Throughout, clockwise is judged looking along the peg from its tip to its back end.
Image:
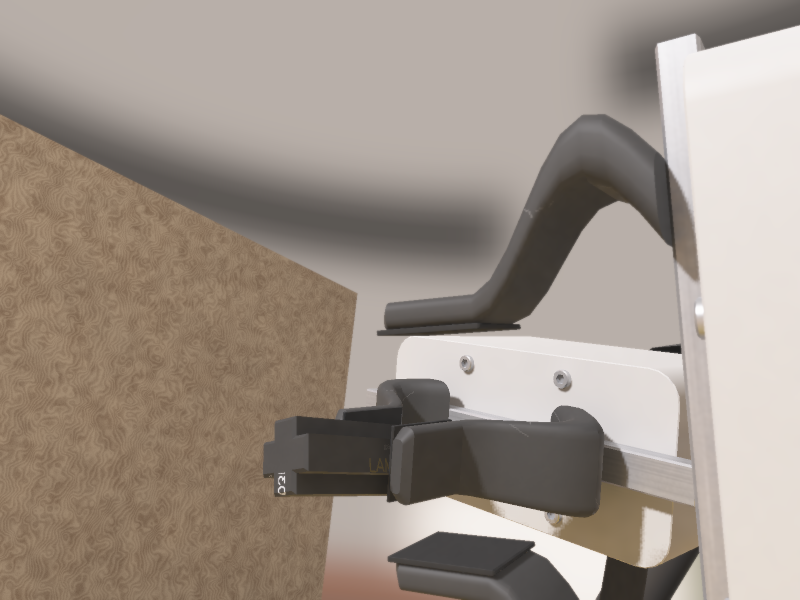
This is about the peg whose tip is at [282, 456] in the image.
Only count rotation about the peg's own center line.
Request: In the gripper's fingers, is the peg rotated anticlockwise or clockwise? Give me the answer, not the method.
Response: anticlockwise
